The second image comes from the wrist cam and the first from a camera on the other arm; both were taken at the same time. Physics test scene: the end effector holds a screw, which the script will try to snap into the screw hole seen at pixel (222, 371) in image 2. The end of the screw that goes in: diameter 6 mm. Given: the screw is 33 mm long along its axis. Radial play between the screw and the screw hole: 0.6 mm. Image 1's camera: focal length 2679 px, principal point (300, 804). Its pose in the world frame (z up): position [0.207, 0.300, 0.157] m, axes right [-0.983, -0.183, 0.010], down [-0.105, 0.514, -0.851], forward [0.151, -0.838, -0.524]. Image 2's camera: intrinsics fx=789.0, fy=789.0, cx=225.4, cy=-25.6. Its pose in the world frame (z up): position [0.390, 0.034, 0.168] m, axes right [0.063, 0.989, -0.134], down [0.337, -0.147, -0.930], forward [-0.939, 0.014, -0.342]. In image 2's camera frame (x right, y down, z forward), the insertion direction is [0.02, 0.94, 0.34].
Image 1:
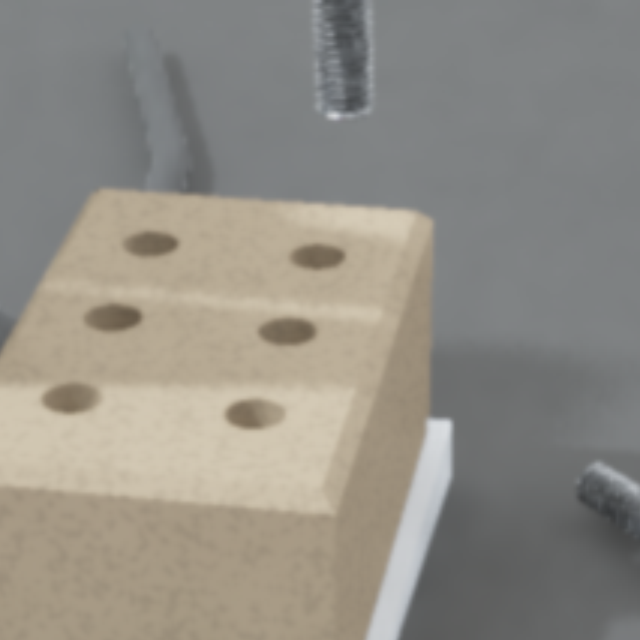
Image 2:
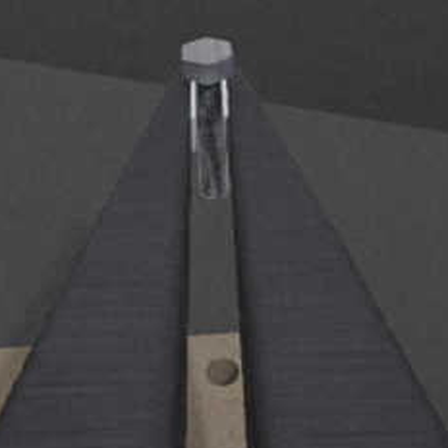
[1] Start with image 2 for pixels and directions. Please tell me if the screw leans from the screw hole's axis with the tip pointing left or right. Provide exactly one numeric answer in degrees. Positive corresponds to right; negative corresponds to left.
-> 1

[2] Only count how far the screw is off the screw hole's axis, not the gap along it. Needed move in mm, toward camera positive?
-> 10.4 mm

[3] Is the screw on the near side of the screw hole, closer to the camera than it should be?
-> No

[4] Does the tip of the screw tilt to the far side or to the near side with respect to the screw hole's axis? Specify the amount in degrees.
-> Far side, 2°

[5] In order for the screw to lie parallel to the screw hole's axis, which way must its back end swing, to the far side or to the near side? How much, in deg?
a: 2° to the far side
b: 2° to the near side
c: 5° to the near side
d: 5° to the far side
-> a
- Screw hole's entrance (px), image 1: (254, 414)
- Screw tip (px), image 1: (345, 109)
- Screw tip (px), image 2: (214, 191)
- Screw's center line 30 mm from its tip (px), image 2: (207, 60)
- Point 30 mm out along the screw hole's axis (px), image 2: (218, 253)
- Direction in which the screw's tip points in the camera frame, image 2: [0.04, 0.93, 0.37]
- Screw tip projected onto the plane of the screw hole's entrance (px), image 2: (219, 333)
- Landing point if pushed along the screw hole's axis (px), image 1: (345, 421)
